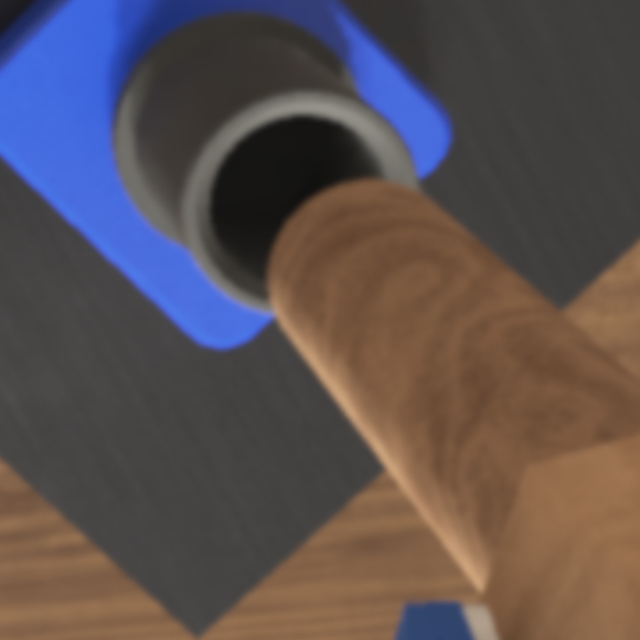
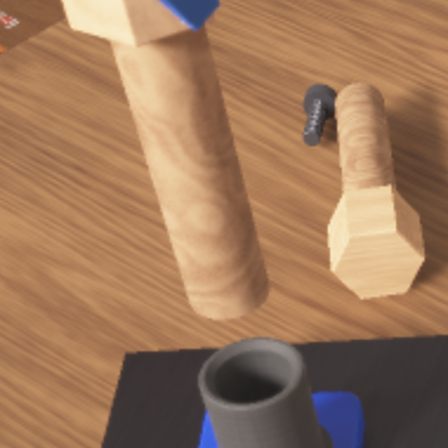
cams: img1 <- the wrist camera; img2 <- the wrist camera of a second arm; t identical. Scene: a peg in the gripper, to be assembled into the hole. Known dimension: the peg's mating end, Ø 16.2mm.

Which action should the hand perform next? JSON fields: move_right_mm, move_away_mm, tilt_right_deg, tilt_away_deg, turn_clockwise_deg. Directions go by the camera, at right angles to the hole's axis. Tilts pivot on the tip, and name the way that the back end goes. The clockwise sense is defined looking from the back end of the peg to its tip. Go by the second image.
{"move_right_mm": 0.0, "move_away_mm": -0.2, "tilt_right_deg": 0, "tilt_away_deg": 0, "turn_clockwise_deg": 0}
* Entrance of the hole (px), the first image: (302, 205)
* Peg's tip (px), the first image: (364, 273)
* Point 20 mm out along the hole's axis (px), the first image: (362, 269)
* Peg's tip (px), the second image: (229, 292)
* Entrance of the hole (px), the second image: (251, 371)
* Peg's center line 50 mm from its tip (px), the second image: (169, 74)
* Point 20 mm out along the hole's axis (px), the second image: (231, 298)
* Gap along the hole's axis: 21.4 mm
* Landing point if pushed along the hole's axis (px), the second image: (251, 370)
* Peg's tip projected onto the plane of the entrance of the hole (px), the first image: (300, 204)
